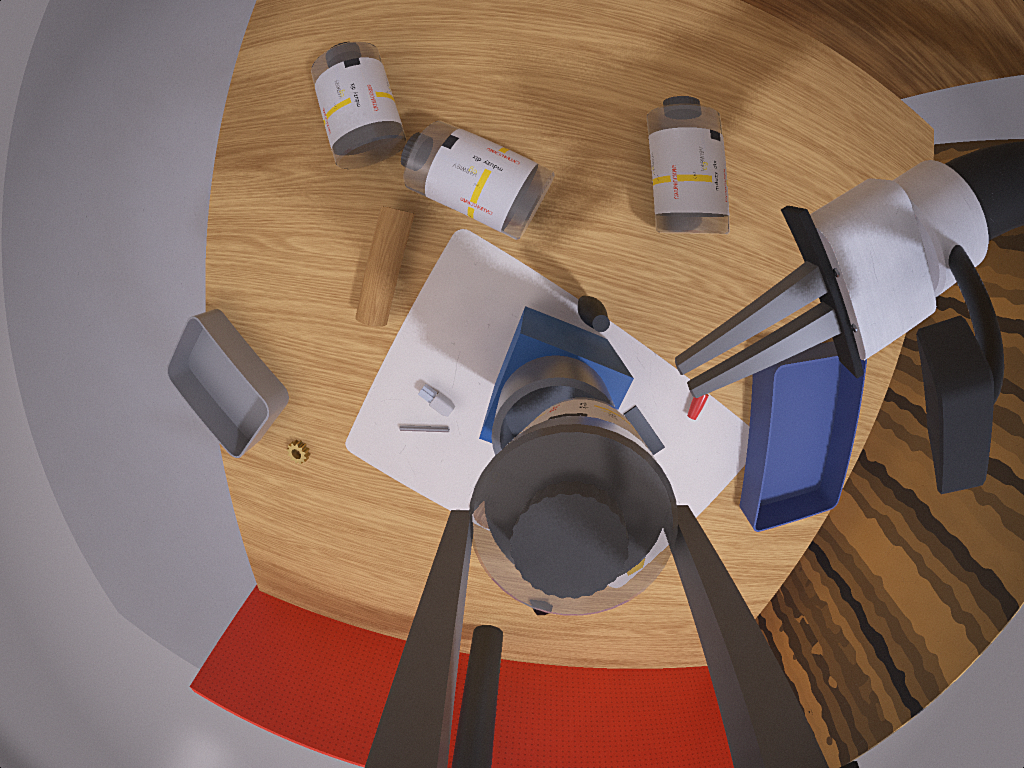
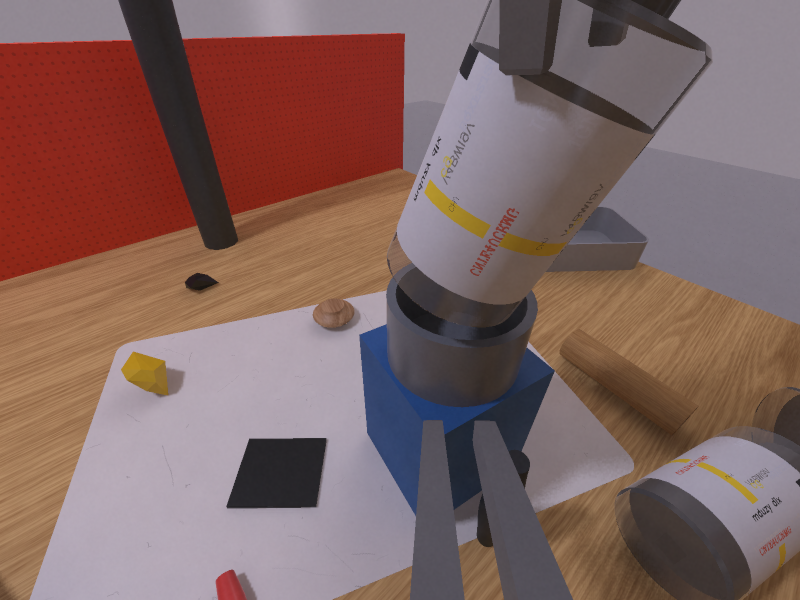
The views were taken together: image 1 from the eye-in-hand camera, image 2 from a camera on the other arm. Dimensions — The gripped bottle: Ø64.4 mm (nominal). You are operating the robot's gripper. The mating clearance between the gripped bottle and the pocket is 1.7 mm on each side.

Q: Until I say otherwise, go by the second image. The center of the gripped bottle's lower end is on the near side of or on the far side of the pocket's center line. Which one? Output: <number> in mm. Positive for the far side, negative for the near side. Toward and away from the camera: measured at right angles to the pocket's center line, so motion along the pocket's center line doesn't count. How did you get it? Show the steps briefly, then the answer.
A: The second image: leading end at (450, 277), pocket at (460, 294)
The first image: leading end at (581, 455), pocket at (557, 439)
Let g be the gap along the axis, d the offset away from the second image's camera, and s the offset to the right in the second image
s ≈ -6.0 mm
In the second image it looks 7.2 mm out along the axis: 0.8 g + 0.6 d + 0.01 s = 7.2
In the first image it looks 12.6 mm across the axis (right is positive): -0.94 d - 0.34 s = 12.6
Solving: g = 17.5 mm, d = -11.2 mm
Answer: -11.2
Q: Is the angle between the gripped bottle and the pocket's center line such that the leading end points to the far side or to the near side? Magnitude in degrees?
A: 1° to the far side
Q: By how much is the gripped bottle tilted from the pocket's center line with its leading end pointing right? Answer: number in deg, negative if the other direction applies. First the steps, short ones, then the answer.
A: Leading end at (450, 277)
50 mm back along its center line: (505, 182)
If it were straight, that would be at (462, 170)
The difference has a component of 44.0 px right
At about 2.65 px/mm, that's 44.0 / 2.65 = 16.6 mm
Its rear end leans asin(16.6 / 50) = 19° that way, so its leading end points left
Answer: -19
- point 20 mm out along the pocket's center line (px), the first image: (558, 457)
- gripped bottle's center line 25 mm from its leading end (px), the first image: (580, 466)
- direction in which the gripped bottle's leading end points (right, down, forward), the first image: [0.20, -0.04, 0.98]
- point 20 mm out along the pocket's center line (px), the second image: (465, 261)
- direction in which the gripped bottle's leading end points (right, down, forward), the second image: [-0.33, 0.69, 0.64]
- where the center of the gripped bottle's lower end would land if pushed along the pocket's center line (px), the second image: (447, 305)
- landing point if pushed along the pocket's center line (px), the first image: (578, 440)
